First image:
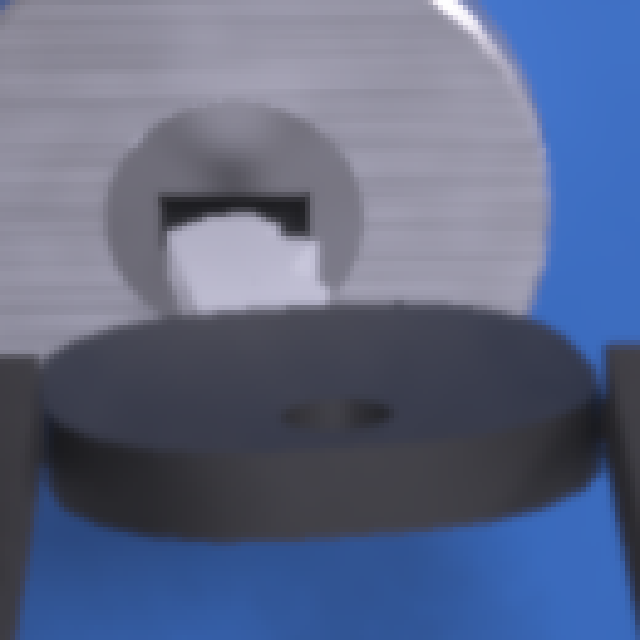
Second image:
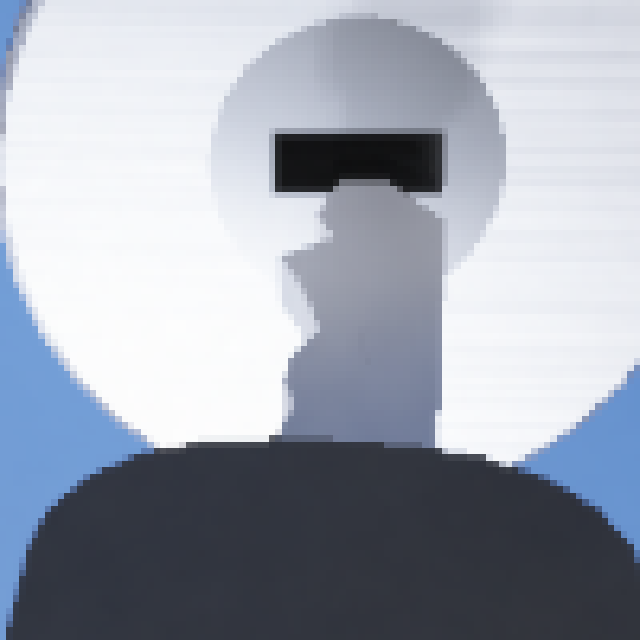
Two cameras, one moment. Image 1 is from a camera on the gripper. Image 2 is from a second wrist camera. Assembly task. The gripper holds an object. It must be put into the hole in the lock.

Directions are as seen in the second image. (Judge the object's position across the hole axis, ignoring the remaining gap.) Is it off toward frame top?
No

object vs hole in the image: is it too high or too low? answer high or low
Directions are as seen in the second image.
low

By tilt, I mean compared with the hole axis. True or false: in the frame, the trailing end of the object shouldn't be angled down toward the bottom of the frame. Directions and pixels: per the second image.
True

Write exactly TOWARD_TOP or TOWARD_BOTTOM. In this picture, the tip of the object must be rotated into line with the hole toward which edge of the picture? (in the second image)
TOWARD_BOTTOM

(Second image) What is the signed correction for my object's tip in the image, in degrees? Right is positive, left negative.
-7°

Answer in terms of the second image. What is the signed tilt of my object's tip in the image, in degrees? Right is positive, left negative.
7°
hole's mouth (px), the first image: [234, 220]
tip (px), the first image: [233, 236]
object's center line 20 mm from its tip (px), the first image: [283, 341]
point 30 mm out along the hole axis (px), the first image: [220, 565]
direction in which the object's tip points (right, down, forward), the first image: [-0.12, -0.05, 0.99]
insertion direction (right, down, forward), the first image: [0.00, -0.30, 0.95]
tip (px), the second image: [364, 204]
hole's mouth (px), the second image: [357, 162]
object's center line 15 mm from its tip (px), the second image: [349, 395]
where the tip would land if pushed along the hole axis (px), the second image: [356, 183]
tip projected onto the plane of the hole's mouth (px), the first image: [234, 202]
